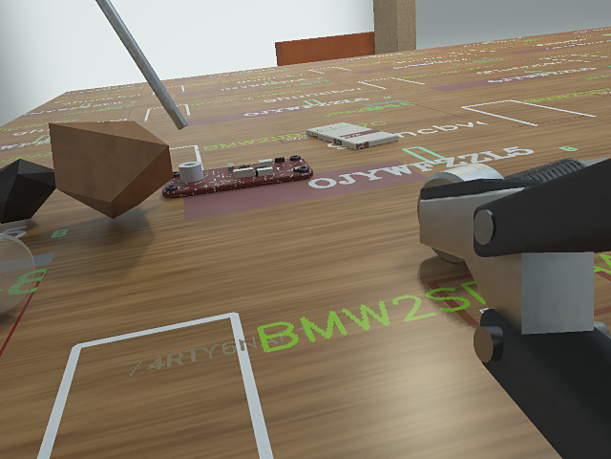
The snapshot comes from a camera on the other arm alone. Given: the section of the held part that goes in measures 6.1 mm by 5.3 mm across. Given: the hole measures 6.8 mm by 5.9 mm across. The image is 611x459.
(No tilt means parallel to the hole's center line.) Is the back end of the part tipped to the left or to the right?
left
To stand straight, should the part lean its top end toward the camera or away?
toward
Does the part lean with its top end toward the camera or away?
away
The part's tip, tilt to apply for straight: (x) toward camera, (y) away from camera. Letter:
y
